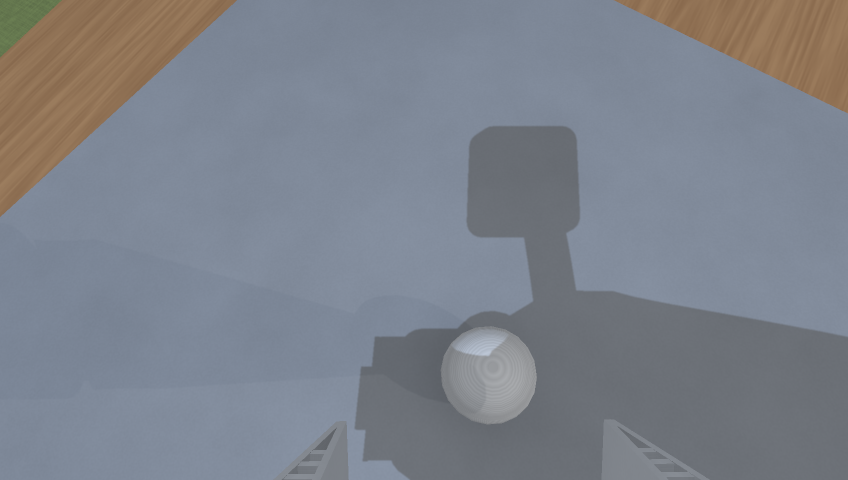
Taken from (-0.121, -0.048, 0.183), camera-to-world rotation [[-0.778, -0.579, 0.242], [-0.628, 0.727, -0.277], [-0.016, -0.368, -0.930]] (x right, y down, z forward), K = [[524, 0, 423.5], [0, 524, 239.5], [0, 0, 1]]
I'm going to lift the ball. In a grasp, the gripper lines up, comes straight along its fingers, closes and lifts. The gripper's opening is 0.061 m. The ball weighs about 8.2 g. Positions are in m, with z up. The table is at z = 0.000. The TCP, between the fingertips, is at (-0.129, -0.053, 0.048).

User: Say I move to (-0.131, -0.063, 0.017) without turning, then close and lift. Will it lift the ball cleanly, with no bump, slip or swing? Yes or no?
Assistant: No

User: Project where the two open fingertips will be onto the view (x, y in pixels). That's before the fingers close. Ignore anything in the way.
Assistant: (389, 428) and (595, 426)

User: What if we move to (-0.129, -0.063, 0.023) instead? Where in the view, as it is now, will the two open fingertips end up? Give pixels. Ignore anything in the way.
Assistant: (382, 423) and (594, 422)

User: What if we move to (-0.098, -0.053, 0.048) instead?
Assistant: (258, 370) and (498, 368)

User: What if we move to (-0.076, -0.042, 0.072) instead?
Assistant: (114, 330) and (396, 328)
